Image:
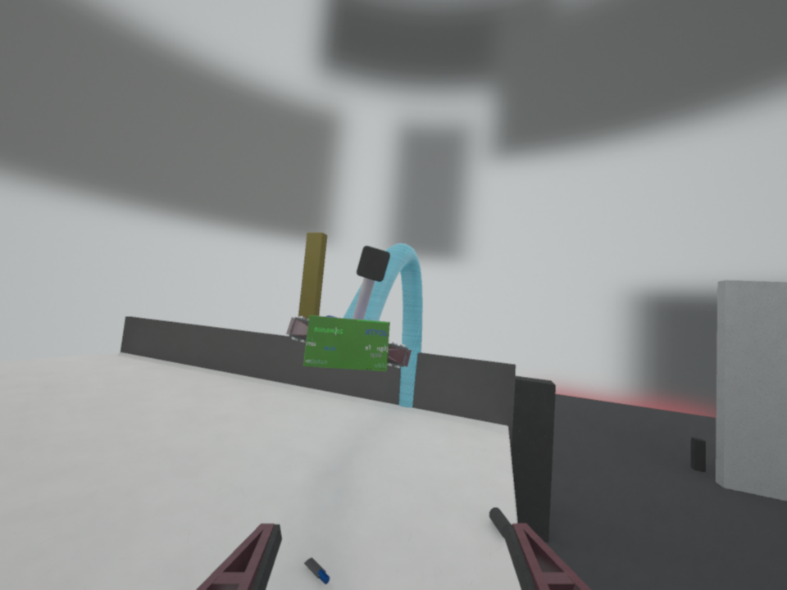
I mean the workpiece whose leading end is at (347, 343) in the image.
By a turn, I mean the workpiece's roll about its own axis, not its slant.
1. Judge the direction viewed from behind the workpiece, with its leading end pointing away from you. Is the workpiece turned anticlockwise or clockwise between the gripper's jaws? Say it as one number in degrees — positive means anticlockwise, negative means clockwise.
-11
